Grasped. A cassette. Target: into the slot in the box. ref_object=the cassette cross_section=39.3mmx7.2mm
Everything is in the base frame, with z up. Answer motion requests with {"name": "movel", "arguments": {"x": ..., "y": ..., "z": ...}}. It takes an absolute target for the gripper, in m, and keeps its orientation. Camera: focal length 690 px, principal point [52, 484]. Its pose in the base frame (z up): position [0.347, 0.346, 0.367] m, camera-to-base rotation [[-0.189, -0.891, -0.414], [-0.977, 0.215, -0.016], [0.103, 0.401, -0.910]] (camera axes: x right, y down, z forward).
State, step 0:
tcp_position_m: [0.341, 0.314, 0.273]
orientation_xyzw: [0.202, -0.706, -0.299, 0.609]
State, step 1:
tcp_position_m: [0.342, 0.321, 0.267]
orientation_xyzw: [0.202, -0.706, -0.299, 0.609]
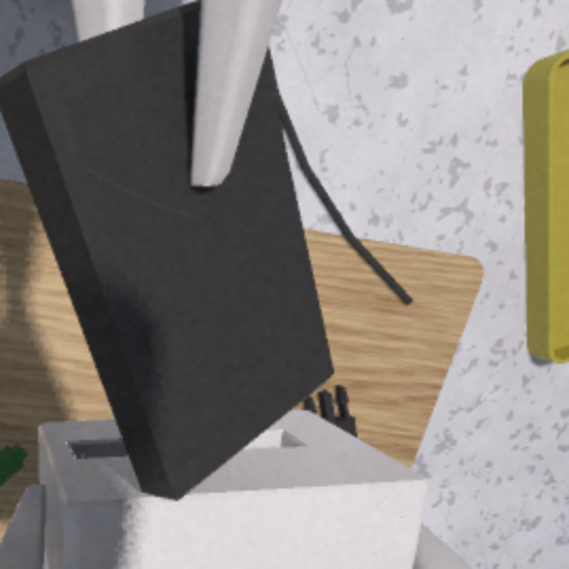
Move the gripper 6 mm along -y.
{"name": "movel", "arguments": {"x": 0.342, "y": 0.315, "z": 0.267}}
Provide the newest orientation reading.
[0.202, -0.706, -0.299, 0.609]
